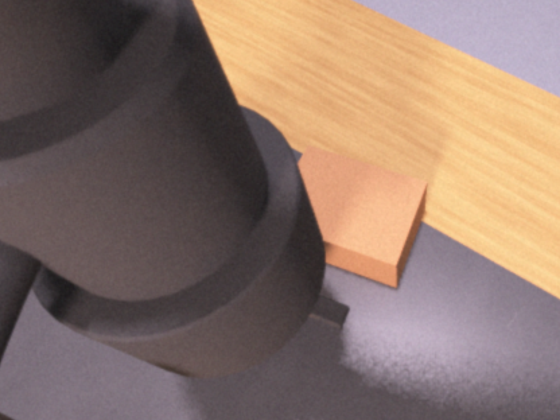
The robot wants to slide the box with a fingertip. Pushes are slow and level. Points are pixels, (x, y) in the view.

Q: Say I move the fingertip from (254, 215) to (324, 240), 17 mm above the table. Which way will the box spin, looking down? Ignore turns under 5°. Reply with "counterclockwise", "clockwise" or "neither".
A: counterclockwise
